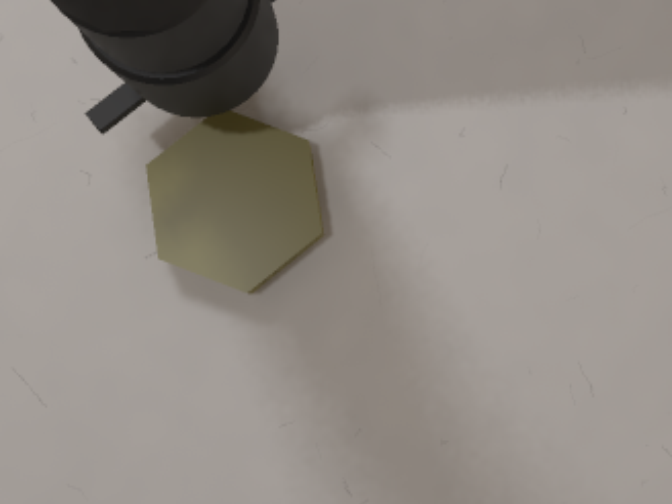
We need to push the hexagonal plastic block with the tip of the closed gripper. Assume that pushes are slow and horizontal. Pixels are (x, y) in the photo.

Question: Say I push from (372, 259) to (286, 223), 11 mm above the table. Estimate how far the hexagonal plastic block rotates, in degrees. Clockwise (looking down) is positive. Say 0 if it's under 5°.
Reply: 0
